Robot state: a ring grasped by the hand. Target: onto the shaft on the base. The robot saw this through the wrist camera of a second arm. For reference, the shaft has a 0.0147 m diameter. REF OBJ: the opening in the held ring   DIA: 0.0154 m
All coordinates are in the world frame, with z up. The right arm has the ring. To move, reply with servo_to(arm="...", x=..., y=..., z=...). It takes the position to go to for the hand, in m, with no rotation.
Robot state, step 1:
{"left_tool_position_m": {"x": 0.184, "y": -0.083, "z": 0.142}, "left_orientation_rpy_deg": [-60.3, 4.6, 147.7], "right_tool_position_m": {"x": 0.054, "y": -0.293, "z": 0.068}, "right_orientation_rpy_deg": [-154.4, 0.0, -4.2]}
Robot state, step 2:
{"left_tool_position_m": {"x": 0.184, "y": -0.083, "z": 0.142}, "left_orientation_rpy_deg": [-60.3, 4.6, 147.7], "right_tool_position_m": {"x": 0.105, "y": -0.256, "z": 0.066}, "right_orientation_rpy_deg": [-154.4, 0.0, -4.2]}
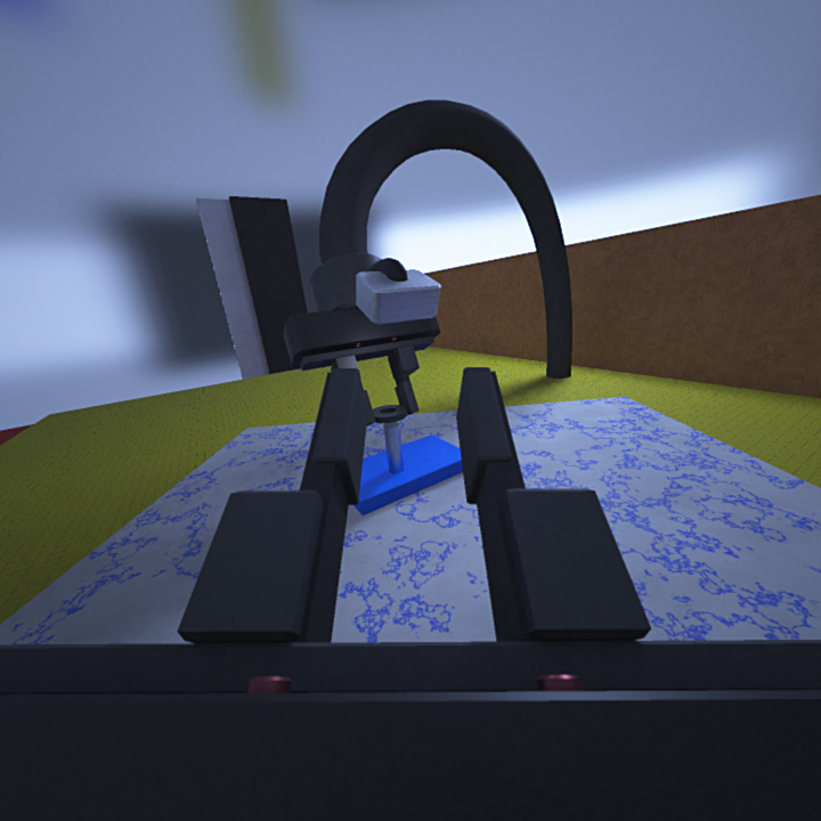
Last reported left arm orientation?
[-60.3, 4.6, 147.7]
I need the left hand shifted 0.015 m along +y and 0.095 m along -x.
servo_to(arm="left", x=0.089, y=-0.068, z=0.142)
